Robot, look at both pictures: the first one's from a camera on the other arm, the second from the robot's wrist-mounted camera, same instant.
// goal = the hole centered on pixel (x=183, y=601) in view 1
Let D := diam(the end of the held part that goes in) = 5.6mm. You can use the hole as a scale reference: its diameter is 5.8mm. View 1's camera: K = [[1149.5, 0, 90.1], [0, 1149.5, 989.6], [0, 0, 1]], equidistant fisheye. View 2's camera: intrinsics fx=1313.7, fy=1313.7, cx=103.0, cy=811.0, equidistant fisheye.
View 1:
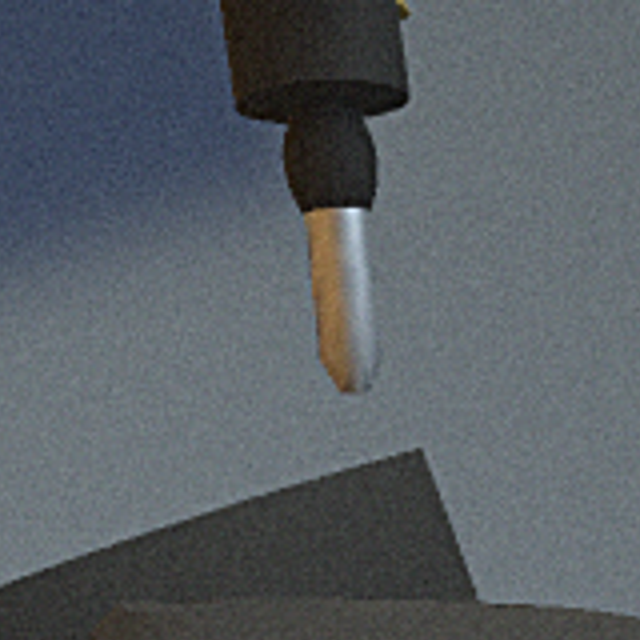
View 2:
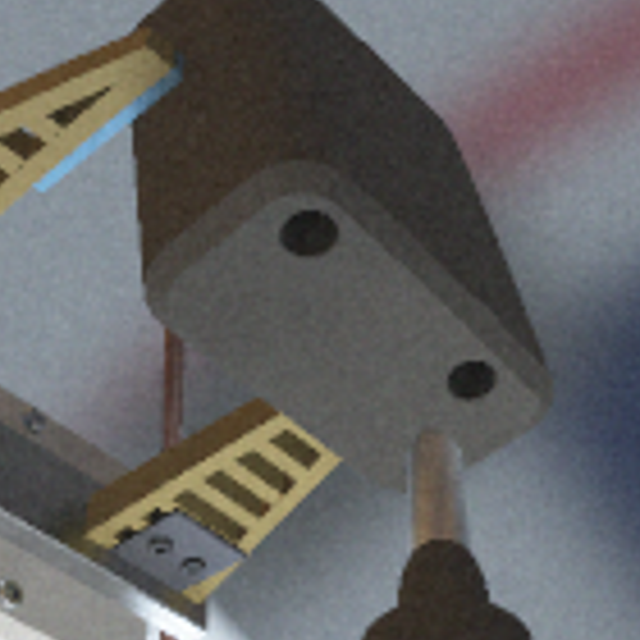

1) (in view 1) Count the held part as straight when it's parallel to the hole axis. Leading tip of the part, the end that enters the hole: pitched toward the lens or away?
Away
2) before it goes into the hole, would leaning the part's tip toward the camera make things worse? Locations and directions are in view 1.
no
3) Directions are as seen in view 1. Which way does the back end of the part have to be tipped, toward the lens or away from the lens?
Away from the lens
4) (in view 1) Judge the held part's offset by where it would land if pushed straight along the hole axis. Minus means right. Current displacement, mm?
-15.1 mm
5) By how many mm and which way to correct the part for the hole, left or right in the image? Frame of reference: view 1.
15.1 mm left
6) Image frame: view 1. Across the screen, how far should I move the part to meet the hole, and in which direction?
15.1 mm to the left
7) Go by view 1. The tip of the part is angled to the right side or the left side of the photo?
It is angled to the right side.
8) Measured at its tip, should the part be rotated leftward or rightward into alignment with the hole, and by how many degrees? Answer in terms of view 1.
Leftward, 4°
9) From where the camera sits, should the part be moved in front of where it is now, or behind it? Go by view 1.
in front
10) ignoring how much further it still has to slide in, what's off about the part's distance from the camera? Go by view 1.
it's too far
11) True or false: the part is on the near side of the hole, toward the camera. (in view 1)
False
